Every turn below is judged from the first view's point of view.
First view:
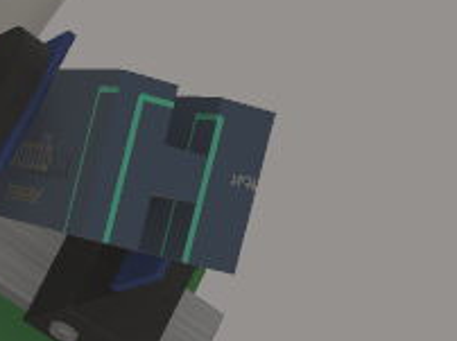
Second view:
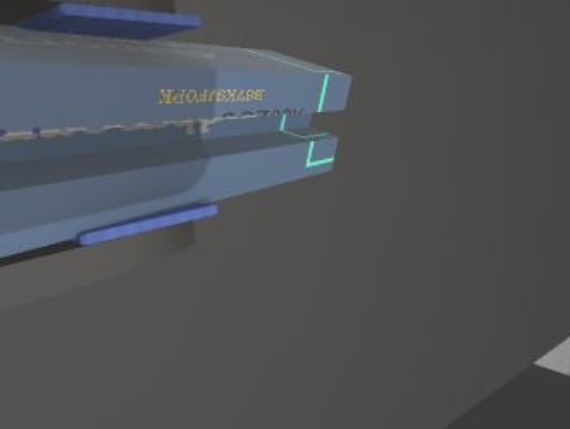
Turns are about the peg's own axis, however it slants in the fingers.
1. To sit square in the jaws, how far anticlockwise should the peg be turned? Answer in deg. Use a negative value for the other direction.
-19
